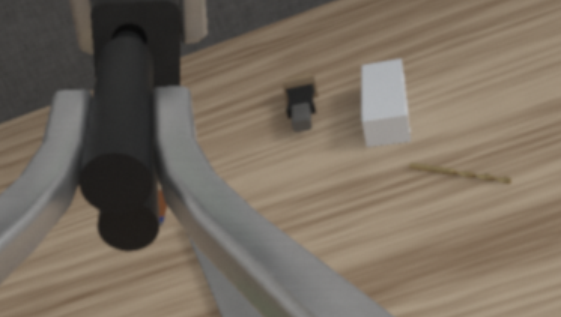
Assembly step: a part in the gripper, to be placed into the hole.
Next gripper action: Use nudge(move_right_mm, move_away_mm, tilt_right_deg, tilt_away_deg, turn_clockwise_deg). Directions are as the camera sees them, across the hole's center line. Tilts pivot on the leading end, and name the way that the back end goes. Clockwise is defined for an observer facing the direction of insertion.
nudge(0.4, -0.1, 1, 0, 0)
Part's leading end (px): (127, 45)
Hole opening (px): (129, 40)
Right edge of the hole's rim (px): (147, 40)
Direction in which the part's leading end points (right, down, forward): [0.06, -0.53, 0.84]
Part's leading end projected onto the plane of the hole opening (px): (127, 40)
